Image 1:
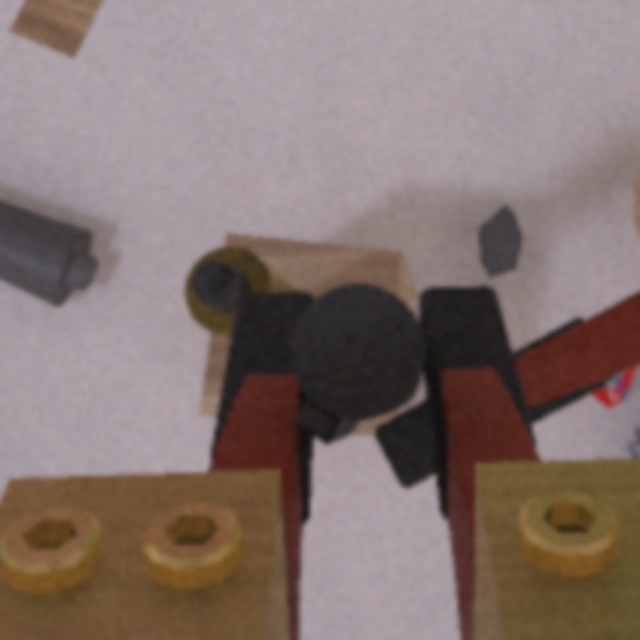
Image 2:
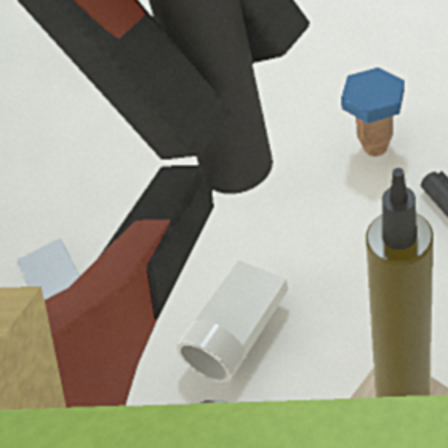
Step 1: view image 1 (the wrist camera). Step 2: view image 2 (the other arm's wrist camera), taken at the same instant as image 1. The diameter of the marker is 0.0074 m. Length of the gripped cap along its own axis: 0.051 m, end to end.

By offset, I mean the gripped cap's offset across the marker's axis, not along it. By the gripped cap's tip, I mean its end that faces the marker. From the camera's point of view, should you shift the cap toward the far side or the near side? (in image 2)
The far side
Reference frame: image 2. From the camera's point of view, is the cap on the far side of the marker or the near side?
The near side
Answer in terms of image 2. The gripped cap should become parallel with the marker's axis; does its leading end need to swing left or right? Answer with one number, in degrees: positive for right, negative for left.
-2
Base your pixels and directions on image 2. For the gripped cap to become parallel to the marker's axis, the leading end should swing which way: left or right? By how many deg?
left, 2°
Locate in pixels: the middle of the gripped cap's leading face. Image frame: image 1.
(377, 368)
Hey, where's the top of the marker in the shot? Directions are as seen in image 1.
(203, 276)
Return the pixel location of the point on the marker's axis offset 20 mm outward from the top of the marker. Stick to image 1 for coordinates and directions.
(171, 257)
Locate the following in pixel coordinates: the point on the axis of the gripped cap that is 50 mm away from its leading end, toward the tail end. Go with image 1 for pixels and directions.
(358, 351)
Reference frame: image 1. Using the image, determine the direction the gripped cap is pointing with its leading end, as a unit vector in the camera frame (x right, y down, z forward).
[0.04, 0.25, 0.97]
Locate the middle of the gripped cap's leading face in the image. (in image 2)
(237, 167)
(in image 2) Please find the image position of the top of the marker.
(398, 171)
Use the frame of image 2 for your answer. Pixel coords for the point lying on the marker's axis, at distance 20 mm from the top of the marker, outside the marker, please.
(396, 95)
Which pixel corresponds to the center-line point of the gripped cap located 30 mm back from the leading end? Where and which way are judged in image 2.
(199, 19)
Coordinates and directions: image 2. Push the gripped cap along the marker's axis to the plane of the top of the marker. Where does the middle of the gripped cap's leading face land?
(254, 246)
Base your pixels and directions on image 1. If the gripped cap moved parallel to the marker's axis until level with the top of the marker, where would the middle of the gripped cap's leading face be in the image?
(387, 374)
